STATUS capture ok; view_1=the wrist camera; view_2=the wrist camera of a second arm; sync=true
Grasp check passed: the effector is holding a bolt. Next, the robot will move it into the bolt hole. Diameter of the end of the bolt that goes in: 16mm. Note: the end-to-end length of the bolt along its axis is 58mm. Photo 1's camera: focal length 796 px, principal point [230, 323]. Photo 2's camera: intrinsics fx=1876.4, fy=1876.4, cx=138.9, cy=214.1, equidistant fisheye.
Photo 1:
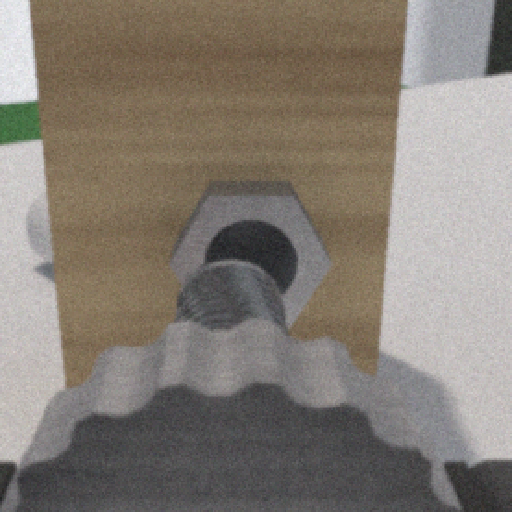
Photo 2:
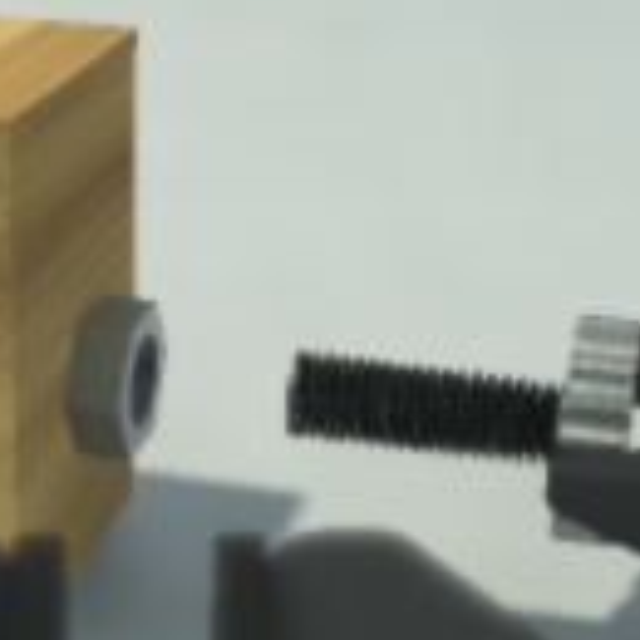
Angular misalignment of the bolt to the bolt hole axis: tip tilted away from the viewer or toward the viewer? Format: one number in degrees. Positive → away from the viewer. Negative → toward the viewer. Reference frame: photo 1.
0
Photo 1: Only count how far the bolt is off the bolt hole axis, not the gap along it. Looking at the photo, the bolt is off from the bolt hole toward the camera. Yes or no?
Yes
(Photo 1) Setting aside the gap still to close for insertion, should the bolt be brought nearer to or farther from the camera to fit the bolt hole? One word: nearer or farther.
farther
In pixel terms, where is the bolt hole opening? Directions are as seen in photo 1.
[250, 264]
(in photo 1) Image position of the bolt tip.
[230, 308]
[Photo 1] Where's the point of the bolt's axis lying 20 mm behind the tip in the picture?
[230, 371]
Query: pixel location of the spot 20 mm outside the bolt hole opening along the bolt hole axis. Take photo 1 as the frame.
[253, 308]
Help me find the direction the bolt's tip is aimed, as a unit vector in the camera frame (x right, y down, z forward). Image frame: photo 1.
[0.00, -0.41, 0.91]
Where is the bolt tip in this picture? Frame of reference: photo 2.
[294, 392]
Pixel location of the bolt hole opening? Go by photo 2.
[144, 381]
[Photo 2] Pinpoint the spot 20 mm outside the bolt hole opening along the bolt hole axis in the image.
[252, 395]
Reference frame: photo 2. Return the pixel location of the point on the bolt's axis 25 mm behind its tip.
[436, 410]
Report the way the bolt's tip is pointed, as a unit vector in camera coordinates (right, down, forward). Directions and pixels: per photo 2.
[-0.95, -0.11, 0.28]
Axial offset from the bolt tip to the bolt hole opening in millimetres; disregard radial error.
28.3 mm
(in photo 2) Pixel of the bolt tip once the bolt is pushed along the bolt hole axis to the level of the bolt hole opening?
[138, 371]
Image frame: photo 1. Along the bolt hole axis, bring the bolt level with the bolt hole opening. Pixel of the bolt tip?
[230, 246]
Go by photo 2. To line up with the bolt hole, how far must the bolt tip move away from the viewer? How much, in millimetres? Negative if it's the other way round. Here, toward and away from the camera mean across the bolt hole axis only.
4.8
